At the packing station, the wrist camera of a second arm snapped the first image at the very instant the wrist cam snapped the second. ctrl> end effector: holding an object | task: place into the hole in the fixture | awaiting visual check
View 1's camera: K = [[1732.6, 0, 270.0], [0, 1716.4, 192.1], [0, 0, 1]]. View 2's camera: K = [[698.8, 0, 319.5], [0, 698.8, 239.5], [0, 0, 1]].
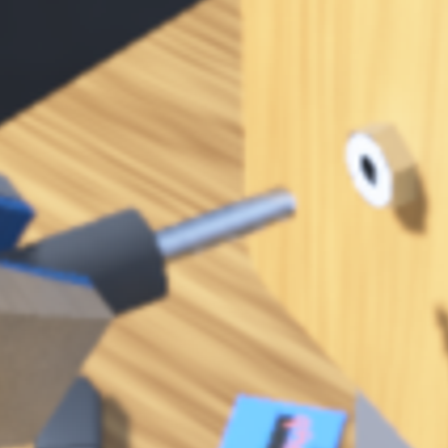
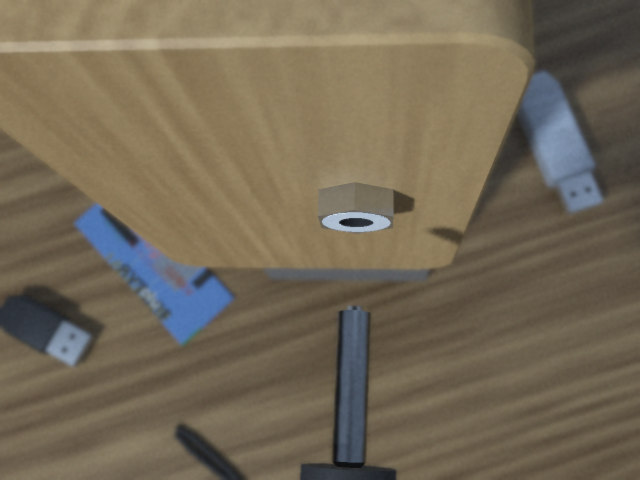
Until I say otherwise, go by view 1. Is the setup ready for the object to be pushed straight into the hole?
Yes. It's lined up and straight, so guide it straight in.
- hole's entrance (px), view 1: [369, 170]
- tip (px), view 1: [290, 200]
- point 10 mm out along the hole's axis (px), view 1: [294, 199]
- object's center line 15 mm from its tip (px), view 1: [170, 244]
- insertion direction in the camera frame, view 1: [0.86, -0.33, 0.40]
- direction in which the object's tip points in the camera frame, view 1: [0.87, -0.32, 0.38]
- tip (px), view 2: [354, 307]
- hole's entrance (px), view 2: [356, 222]
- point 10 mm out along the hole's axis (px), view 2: [354, 303]
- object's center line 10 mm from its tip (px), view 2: [351, 394]
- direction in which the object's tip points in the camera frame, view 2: [0.05, -0.97, 0.25]
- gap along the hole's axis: 10.5 mm
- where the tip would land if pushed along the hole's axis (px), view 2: [356, 222]
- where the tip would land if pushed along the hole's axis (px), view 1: [369, 170]
